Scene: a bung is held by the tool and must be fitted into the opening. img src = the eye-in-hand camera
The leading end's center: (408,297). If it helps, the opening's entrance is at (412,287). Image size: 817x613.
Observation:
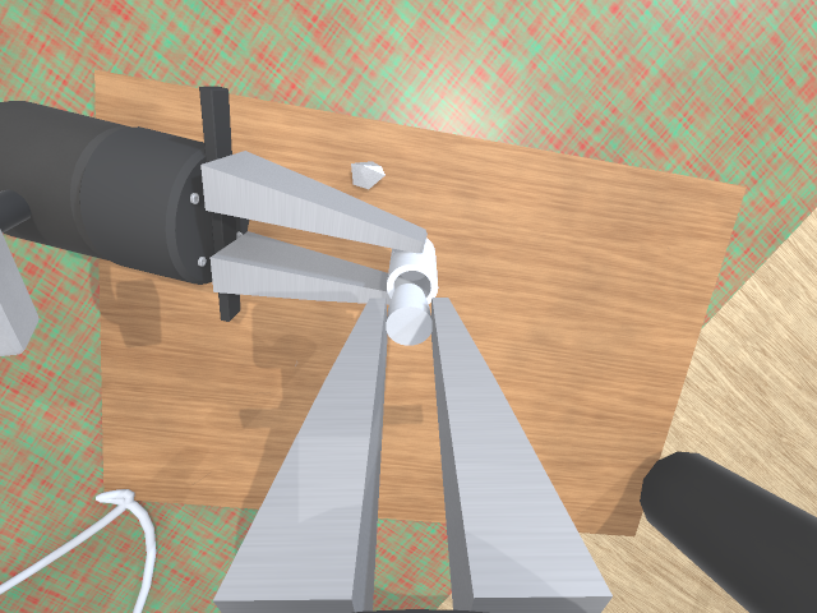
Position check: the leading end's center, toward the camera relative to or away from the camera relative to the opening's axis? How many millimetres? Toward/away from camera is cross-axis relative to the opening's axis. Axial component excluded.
Toward, 1 mm
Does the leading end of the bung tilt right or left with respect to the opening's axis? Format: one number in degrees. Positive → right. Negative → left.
-2.4
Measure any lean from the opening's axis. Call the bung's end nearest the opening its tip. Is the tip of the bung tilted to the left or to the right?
The tip is tilted to the left.
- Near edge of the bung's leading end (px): (408,283)
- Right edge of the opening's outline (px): (431,288)
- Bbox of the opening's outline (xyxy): [393, 270, 431, 303]
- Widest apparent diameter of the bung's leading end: 32 px
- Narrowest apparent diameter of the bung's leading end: 27 px
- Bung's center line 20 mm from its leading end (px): (409,321)
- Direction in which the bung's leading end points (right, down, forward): [-0.02, -0.53, 0.85]
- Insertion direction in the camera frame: [0.03, -0.54, 0.84]
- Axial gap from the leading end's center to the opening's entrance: 12 mm
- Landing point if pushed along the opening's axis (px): (409,285)
